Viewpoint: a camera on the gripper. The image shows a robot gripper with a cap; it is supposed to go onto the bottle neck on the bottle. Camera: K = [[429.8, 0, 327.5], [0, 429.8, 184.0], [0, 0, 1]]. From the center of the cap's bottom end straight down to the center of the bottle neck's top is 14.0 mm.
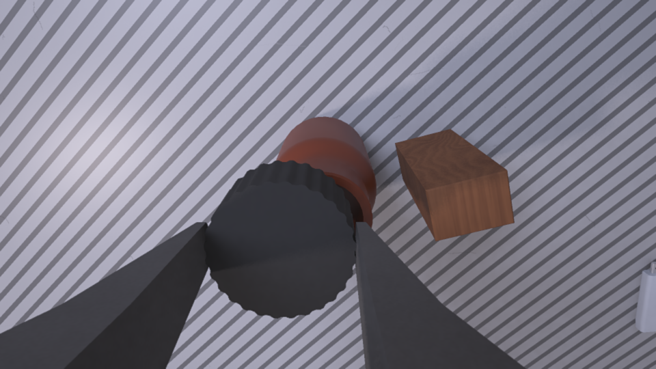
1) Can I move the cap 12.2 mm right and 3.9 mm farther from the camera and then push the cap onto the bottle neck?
Yes. It's already straight, so go ahead.
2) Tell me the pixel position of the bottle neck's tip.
(321, 221)
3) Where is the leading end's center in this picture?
(287, 223)
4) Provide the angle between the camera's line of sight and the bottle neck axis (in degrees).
23.5°
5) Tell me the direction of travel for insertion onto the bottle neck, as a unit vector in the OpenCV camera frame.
[0.00, -0.32, 0.95]
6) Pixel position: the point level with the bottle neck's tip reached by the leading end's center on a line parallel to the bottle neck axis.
(290, 208)
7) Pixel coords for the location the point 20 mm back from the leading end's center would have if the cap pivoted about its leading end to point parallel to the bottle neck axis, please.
(281, 250)
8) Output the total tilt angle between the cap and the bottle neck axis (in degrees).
0.0°
